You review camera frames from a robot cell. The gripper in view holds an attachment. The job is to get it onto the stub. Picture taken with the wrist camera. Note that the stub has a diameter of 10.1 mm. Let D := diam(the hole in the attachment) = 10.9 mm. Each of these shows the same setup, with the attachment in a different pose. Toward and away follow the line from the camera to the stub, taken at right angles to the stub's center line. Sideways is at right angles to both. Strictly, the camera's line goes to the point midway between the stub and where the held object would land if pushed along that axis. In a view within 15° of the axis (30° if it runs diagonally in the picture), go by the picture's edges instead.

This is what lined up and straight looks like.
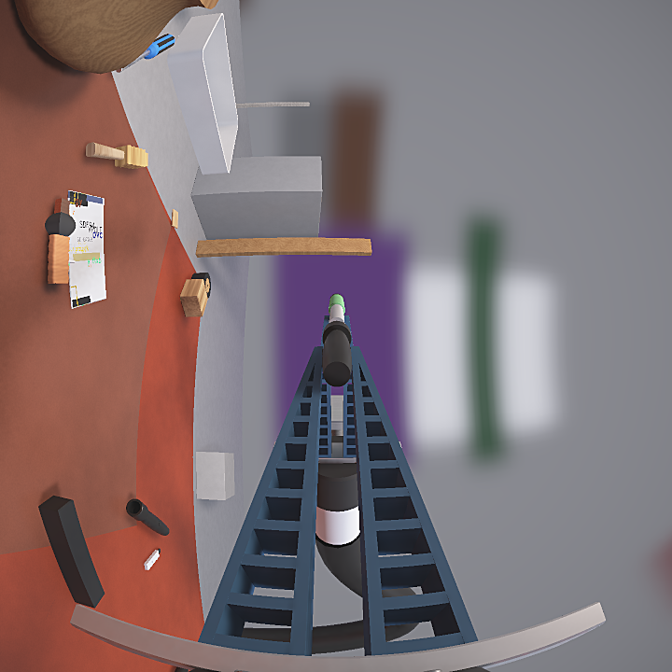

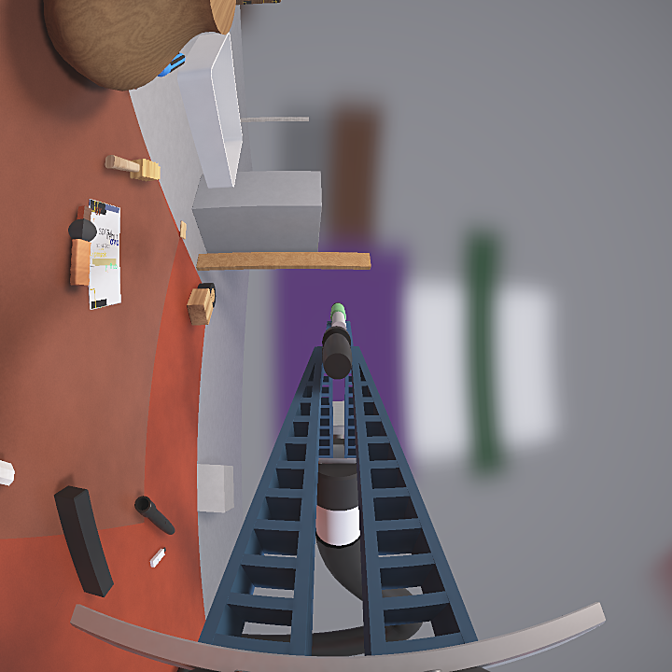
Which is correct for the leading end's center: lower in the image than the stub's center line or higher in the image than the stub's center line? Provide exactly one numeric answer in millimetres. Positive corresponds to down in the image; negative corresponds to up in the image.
-1
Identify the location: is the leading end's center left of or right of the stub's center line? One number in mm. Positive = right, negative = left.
-2

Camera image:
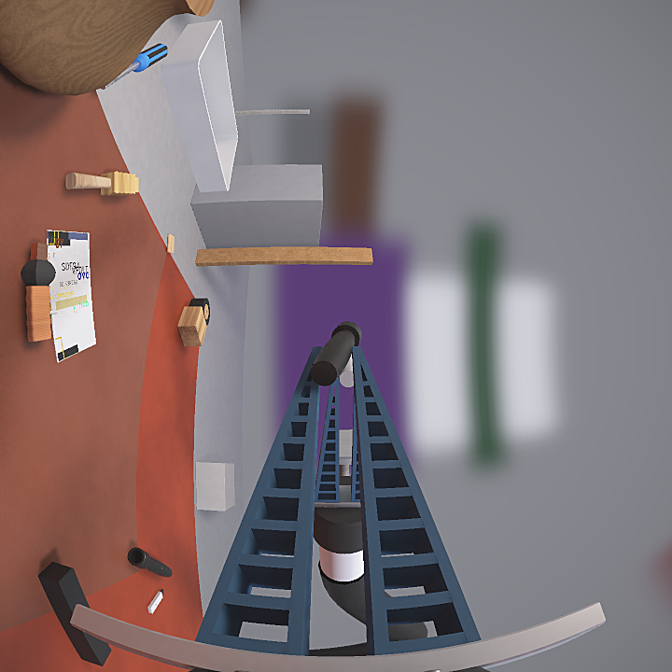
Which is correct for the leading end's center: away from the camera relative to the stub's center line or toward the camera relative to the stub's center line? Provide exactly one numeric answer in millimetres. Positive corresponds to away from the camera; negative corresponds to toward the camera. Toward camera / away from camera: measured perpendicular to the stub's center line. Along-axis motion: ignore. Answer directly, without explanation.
-26

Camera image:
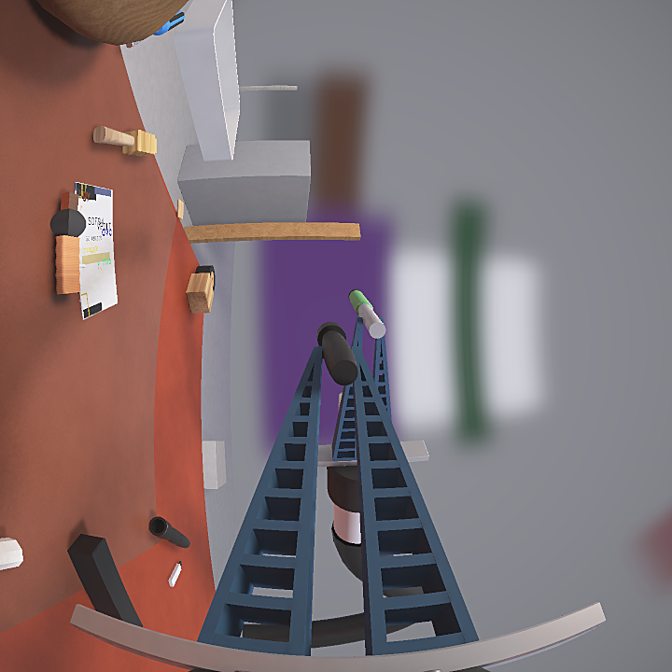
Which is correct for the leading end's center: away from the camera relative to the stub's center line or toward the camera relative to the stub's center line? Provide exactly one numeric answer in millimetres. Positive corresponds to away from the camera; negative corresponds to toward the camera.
-11
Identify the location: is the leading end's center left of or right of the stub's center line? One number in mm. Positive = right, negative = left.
-26

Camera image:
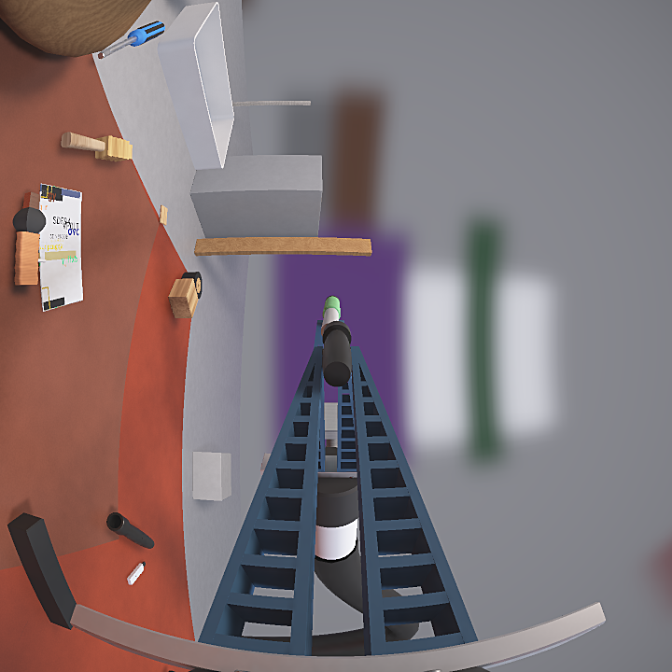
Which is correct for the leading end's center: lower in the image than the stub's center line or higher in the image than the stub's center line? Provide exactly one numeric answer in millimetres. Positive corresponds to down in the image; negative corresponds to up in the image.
0
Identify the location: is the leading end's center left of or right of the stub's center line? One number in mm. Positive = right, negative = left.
4

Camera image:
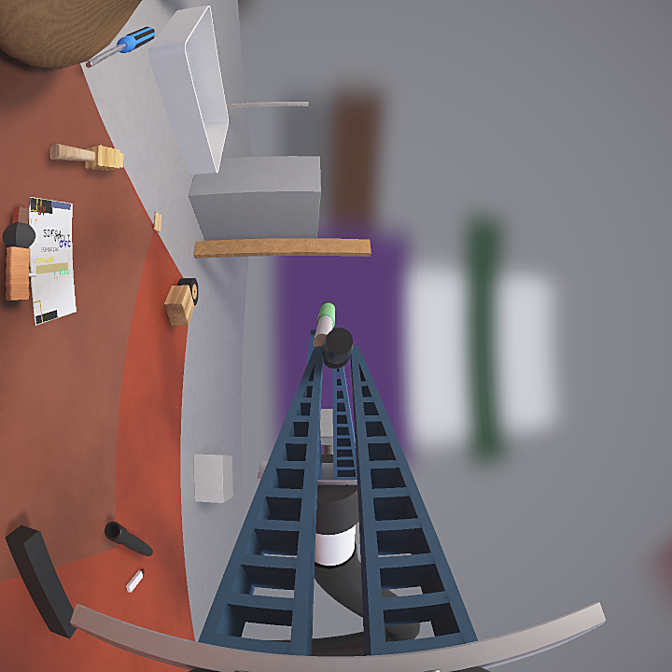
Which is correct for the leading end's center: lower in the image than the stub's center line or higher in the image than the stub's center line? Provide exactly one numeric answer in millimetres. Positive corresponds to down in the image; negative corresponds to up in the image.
7
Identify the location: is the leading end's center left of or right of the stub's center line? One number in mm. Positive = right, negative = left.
7

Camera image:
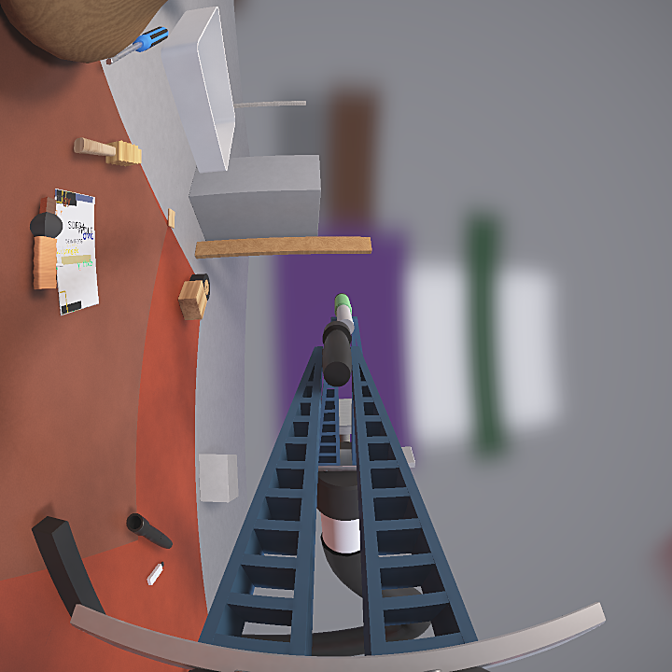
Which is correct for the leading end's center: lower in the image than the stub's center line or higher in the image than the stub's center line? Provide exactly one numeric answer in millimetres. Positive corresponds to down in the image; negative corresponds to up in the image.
1
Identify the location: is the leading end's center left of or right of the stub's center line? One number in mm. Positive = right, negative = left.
-5
